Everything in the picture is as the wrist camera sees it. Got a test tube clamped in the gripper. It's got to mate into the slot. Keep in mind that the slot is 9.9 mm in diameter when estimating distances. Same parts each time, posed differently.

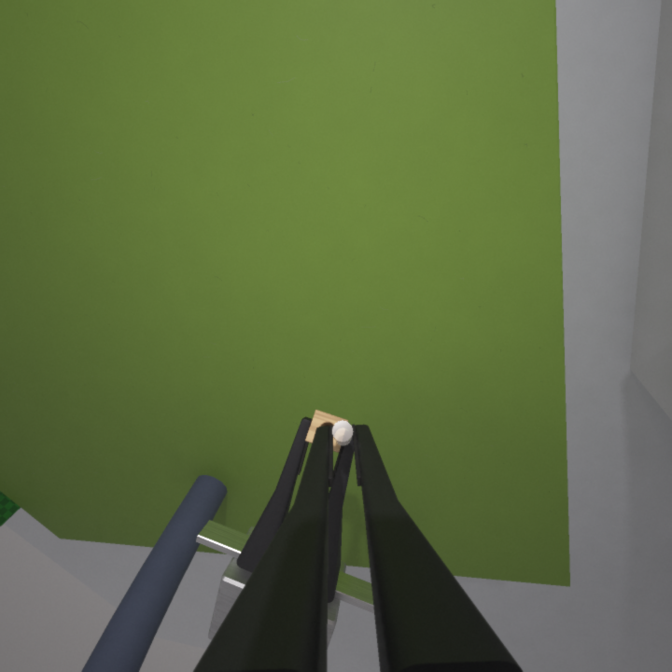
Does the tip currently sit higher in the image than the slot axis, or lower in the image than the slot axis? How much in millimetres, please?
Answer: Lower, 4.1 mm
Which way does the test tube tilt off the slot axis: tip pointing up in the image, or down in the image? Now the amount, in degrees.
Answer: Down, 1°
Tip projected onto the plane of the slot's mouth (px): (342, 438)

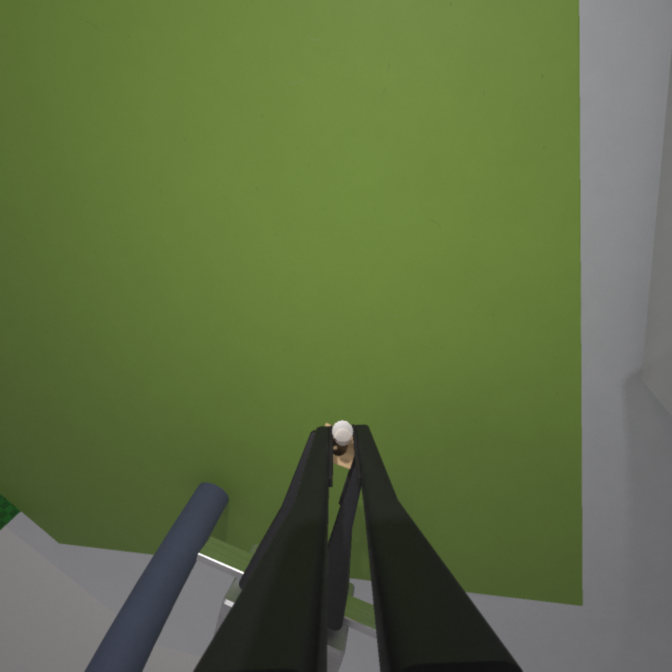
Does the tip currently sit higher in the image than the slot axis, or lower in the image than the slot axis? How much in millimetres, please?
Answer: Higher, 4.6 mm
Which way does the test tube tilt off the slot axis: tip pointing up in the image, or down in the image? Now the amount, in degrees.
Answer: 0°
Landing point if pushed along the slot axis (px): (342, 437)

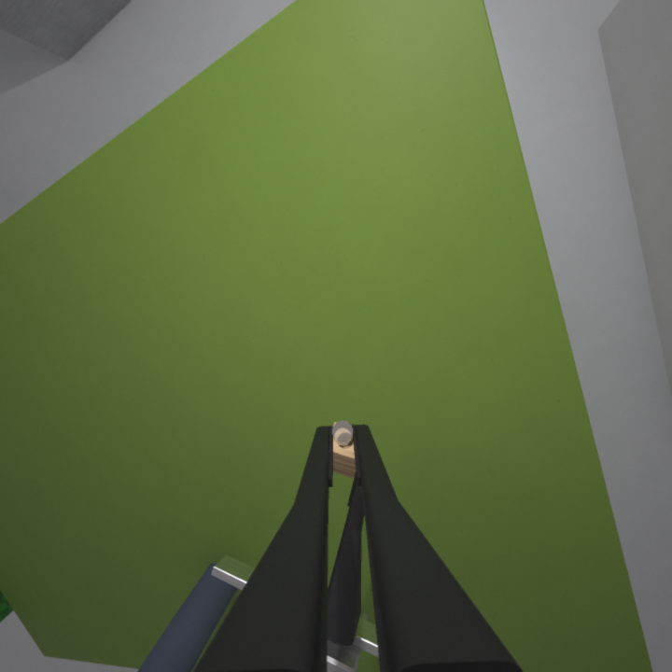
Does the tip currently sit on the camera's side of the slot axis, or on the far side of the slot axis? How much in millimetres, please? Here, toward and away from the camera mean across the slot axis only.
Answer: Camera's side, 7.5 mm
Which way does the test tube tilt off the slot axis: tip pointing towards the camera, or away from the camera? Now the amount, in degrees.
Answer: Away, 16°
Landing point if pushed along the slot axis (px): (345, 452)

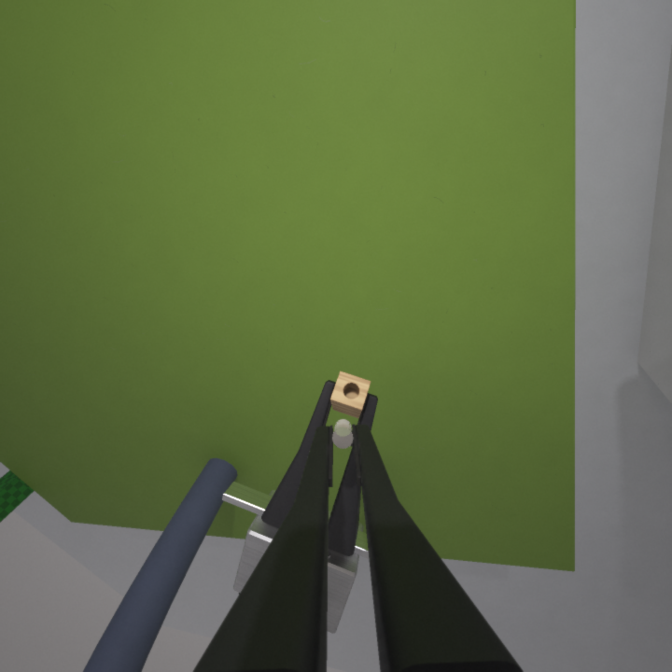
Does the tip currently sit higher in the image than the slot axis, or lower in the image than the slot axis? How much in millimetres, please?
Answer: Lower, 22.8 mm
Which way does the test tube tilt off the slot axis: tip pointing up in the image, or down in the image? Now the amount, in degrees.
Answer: Up, 11°
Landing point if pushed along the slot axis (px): (343, 429)

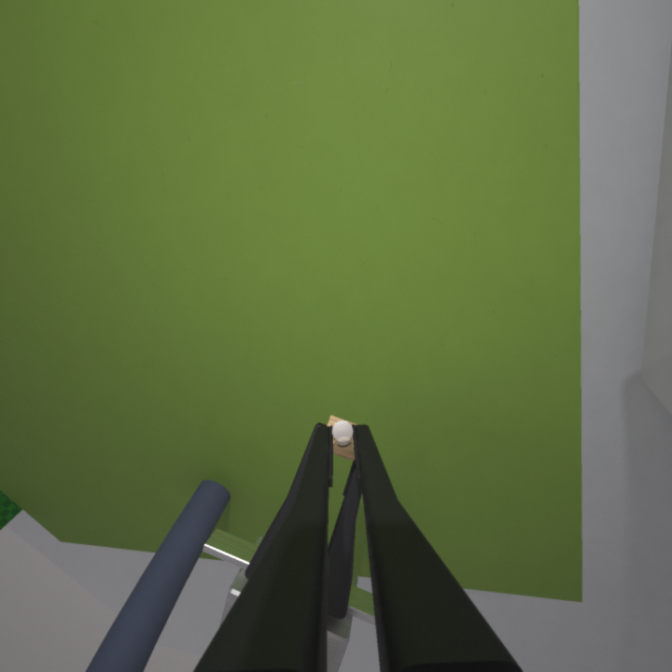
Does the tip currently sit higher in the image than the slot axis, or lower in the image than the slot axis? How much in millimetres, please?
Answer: 0.0 mm
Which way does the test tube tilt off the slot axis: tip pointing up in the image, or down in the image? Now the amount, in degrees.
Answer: 0°
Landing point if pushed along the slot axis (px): (342, 437)
